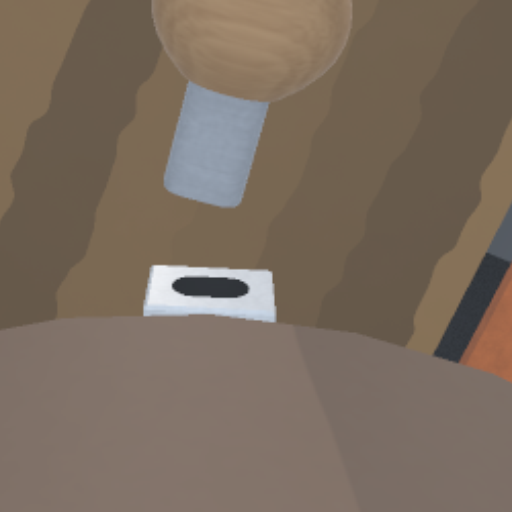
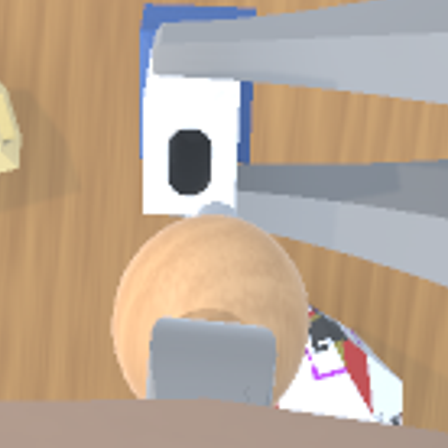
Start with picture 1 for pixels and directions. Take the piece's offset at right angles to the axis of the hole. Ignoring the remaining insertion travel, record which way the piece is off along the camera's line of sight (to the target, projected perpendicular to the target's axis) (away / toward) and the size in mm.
Toward, 3.3 mm
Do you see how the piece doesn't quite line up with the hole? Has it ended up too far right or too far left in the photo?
It's ended up too far left.
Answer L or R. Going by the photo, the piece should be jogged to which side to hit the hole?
R
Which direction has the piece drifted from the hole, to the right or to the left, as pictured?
It has drifted to the left.
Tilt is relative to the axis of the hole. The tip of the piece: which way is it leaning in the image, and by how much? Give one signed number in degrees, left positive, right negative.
12°
